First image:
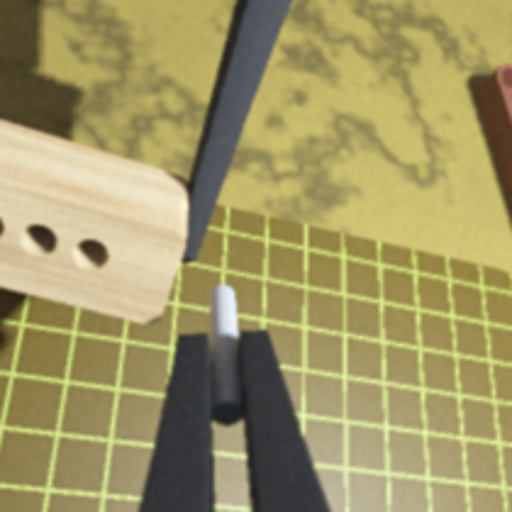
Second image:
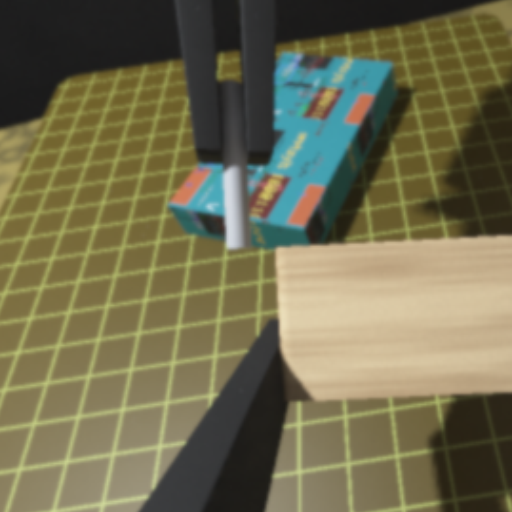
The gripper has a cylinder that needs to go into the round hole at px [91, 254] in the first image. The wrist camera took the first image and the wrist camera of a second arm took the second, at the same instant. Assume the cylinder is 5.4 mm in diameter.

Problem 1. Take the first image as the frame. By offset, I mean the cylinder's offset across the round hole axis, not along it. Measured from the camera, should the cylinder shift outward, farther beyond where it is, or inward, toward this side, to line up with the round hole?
Inward
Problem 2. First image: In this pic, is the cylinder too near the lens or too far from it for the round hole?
Too far
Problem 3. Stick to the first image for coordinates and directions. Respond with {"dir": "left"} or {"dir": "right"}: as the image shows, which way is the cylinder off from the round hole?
{"dir": "right"}
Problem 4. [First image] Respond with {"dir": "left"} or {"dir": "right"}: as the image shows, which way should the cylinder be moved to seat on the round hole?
{"dir": "left"}
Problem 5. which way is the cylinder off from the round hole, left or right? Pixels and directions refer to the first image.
right
